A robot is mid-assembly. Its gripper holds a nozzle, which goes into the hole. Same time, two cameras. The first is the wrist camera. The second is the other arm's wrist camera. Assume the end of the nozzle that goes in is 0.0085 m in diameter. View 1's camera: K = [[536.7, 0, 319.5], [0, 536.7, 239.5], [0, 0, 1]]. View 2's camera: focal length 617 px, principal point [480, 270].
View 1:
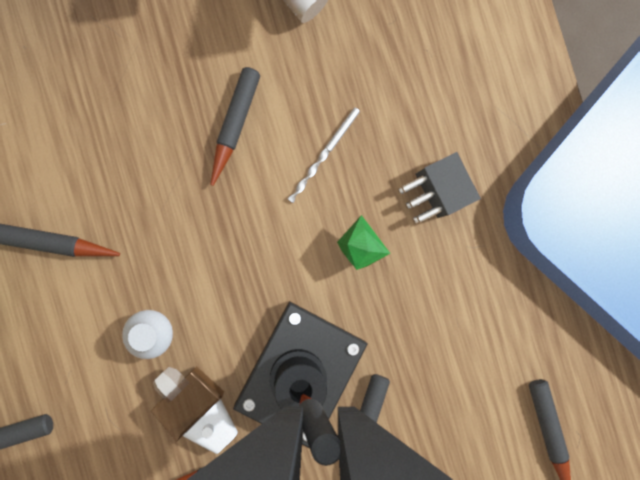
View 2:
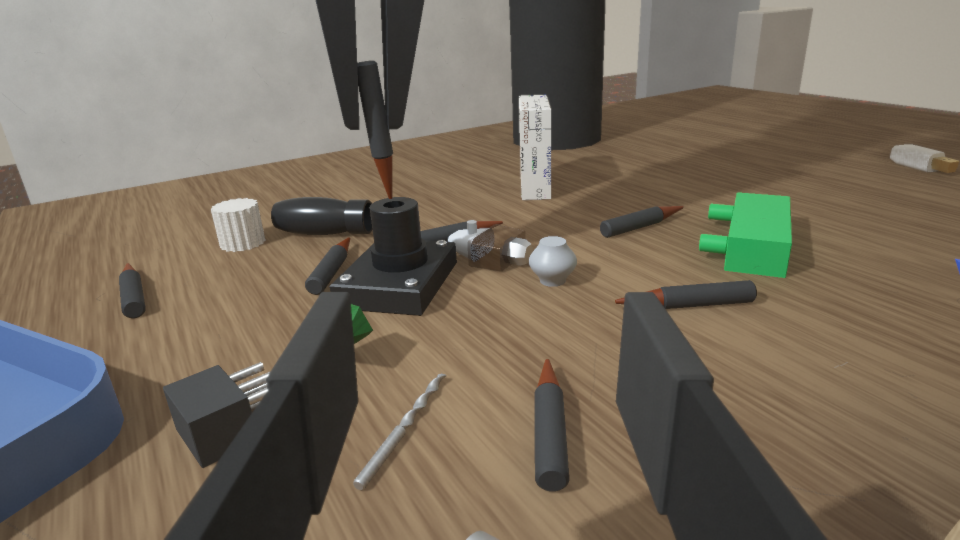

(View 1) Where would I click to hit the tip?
[303, 396]
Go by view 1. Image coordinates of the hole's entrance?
[300, 391]
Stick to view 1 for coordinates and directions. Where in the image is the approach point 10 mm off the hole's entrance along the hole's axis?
[302, 397]
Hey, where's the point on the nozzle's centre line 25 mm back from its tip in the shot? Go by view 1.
[311, 415]
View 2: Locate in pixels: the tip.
[390, 198]
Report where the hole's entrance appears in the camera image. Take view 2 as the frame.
[393, 204]
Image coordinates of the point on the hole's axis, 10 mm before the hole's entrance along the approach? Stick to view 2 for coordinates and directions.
[391, 182]
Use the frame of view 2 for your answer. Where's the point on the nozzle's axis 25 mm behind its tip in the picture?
[380, 143]
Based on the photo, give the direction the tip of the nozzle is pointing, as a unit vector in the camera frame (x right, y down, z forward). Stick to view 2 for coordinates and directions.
[0.12, 0.90, 0.41]
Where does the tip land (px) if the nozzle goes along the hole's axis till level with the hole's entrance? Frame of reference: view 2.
[391, 203]
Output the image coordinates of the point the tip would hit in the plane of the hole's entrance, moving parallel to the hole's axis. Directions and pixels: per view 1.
[303, 395]
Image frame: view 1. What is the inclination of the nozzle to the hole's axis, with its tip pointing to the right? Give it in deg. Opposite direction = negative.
-4
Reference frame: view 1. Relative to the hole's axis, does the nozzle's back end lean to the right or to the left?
right
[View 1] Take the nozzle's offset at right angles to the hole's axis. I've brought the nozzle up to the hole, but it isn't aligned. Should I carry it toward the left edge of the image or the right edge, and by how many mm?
The left edge, 1 mm
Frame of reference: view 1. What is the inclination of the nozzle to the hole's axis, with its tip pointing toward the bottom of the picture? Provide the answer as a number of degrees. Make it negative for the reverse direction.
-2
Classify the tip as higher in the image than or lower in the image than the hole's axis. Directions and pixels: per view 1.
lower
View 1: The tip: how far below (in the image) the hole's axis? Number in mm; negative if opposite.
2
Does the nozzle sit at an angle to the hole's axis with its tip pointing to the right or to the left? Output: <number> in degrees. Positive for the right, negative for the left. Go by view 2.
4
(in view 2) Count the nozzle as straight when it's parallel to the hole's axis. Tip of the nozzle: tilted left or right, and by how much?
Right by 4°
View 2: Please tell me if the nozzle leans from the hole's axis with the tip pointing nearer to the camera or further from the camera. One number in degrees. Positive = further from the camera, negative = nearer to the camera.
-1
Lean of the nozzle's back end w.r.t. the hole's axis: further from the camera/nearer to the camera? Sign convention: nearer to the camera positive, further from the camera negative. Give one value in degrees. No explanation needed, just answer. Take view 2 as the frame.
-1
